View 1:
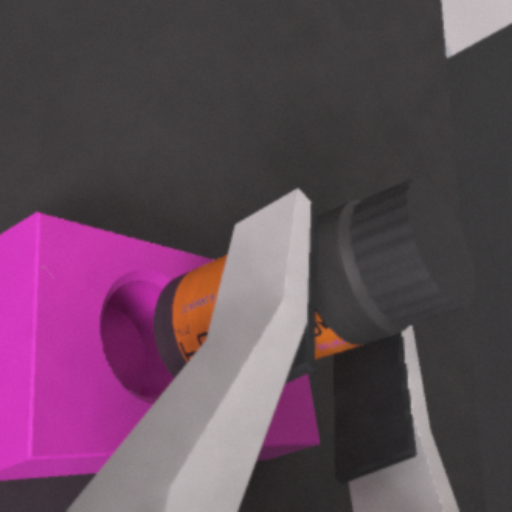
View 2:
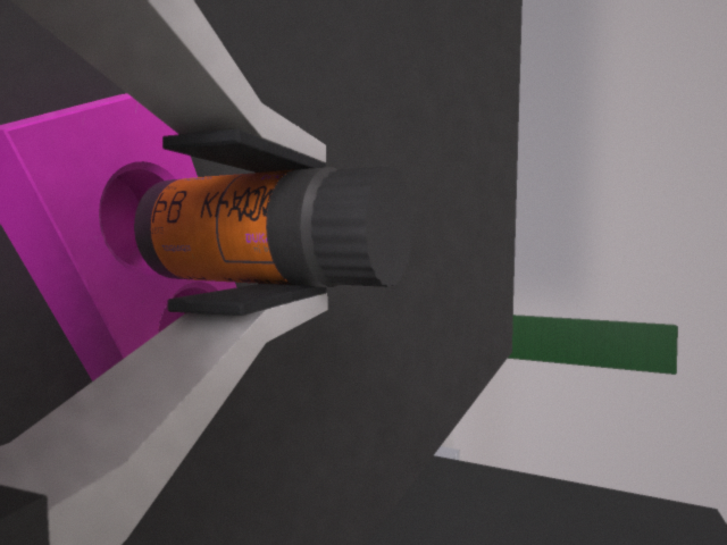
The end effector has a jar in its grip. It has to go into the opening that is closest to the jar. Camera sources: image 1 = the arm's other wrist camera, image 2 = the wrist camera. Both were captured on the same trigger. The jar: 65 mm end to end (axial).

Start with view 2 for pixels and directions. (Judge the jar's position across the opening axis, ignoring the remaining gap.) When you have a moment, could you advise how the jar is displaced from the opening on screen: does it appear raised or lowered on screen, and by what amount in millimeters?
Lowered, 3.1 mm
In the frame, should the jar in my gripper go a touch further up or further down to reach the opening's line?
up
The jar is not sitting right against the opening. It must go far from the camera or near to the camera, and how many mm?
Far from the camera, by 1.4 mm.
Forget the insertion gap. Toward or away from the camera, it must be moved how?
Away from the camera
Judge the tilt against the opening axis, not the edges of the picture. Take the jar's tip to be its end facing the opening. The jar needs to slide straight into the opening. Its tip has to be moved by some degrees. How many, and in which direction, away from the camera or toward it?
3 degrees, toward the camera.
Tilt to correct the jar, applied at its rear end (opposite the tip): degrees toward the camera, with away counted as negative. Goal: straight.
-3°
